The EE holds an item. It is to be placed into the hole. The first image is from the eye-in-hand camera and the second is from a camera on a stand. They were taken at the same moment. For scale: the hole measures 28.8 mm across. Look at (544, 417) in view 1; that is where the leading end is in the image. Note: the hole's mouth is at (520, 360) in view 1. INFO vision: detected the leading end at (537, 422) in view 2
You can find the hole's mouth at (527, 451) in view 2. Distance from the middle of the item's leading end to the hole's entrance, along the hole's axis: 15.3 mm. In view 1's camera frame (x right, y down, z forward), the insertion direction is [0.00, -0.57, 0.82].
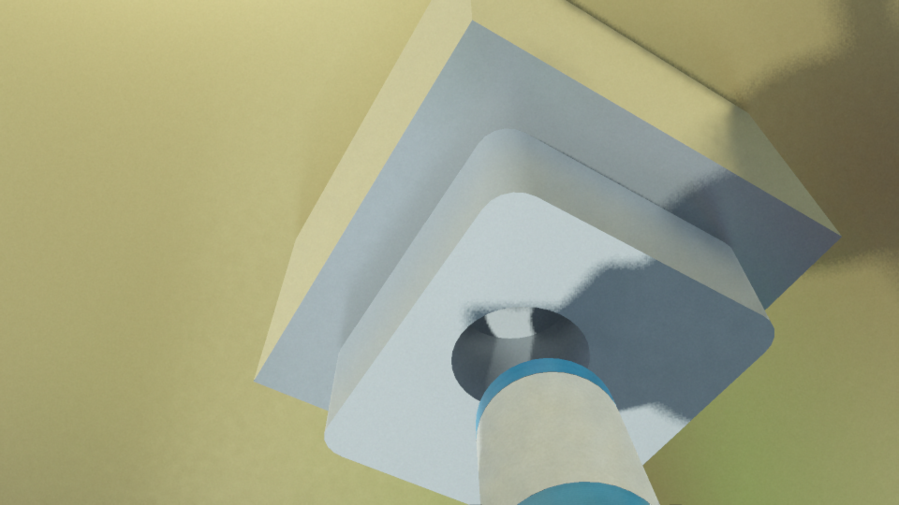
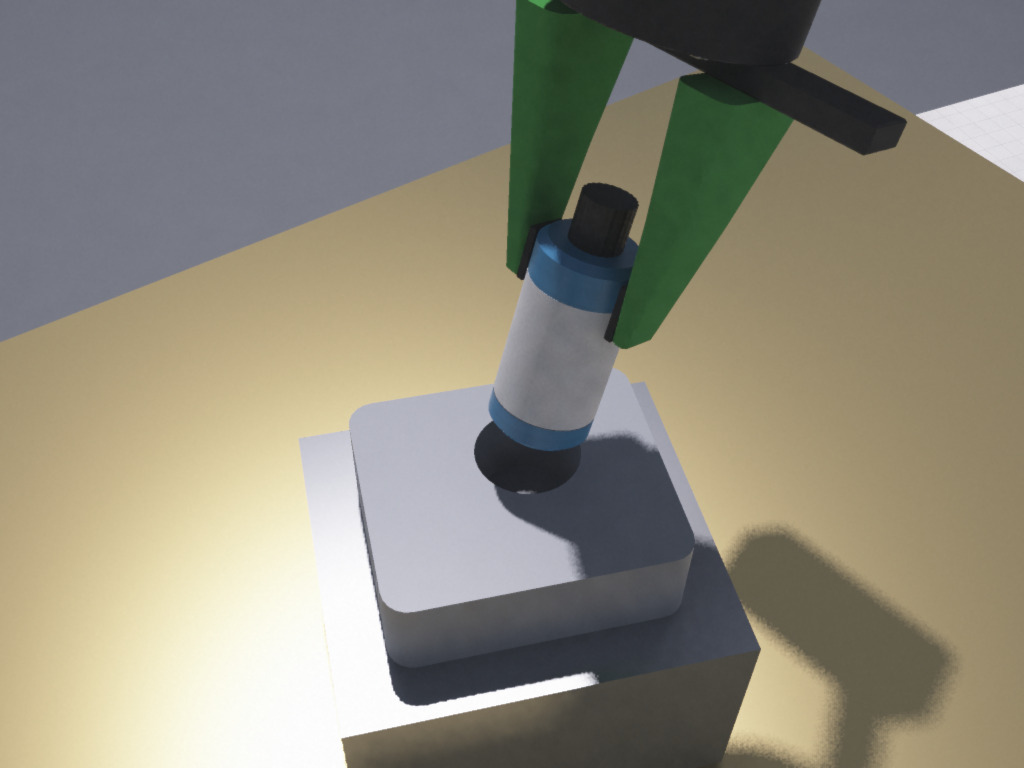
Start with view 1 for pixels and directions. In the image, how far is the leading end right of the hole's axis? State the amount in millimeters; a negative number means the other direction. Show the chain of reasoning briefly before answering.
Leading end at (544, 417), hole at (520, 360)
Gap along the axis ≈ 15.3 mm
Pushed straight in, it lands at (537, 363)
Its miss has a component of 16.7 px right
Scale that way ≈ 4.83 px/mm
Offset = 16.7 / 4.83 = 3.5 mm
Answer: 3.5
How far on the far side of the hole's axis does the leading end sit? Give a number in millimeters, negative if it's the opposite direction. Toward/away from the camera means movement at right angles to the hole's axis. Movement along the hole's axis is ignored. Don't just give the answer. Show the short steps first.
View 1: leading end at (544, 417), hole at (520, 360)
View 2: leading end at (537, 422), hole at (527, 451)
Let g be the gap along the axis, d the offset away from view 1's camera, and s the offset to the right in view 1
s ≈ 3.5 mm
In view 1 it looks 11.2 mm out along the axis: 0.68 g + 0.74 d - 0.01 s = 11.2
In view 2 it looks 7.5 mm out along the axis: 0.64 g - 0.63 d - 0.44 s = 7.5
Solving: g = 15.3 mm, d = 1.2 mm
Answer: 1.2
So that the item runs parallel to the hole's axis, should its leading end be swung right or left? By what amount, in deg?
Right, 3°
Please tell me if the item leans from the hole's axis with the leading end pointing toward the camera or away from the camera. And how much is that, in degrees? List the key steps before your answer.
If it were straight, the item would be seen about 47° from end-on
It's seen about 29° from end-on
Its tail end leans 47 - 29 = 18° toward the camera, so its leading end points away from the camera
Answer: Away, 18°
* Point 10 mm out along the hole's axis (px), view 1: (524, 395)
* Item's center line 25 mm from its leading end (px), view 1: (563, 493)
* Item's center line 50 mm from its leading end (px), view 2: (591, 253)
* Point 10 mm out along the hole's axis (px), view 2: (528, 426)
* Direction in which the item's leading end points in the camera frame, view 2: [-0.24, 0.80, 0.55]
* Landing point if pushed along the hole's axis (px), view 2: (535, 460)
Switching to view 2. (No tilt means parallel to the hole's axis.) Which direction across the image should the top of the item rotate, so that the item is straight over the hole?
Left
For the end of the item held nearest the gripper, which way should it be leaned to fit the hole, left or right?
left
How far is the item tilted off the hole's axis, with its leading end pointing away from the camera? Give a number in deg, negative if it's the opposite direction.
-13
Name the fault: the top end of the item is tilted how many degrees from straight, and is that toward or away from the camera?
13 degrees away from the camera
